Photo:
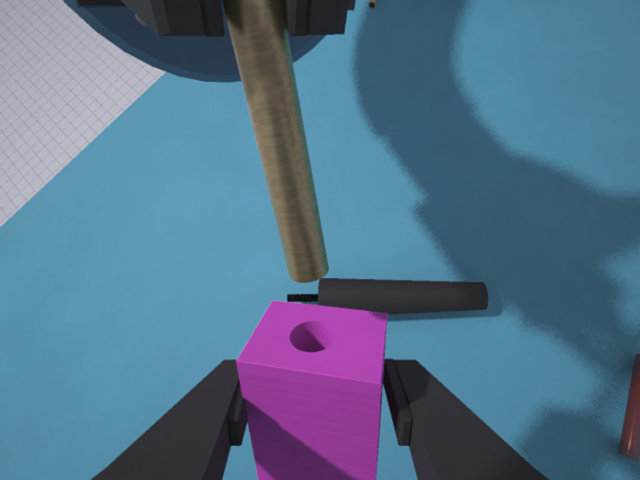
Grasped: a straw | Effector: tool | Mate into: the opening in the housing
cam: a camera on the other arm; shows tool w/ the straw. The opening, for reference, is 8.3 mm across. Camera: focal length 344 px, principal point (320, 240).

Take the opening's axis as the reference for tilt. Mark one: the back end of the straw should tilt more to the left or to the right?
right
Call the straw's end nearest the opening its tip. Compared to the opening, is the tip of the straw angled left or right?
Right.
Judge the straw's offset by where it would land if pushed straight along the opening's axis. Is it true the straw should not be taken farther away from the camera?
No
